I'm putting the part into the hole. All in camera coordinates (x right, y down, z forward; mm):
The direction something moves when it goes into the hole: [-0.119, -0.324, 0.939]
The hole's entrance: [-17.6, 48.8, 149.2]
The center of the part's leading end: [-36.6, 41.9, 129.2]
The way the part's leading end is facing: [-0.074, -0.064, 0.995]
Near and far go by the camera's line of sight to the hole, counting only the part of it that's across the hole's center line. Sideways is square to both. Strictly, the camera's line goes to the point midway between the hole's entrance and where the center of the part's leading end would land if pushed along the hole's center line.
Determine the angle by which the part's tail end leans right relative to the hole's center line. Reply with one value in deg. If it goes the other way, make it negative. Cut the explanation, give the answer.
-5

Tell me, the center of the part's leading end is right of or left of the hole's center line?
left

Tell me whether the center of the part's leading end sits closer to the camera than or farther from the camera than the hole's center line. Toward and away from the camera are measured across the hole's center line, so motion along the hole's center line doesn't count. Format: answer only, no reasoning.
closer

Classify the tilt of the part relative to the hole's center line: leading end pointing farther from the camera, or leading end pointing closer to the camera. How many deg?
farther, 15 degrees
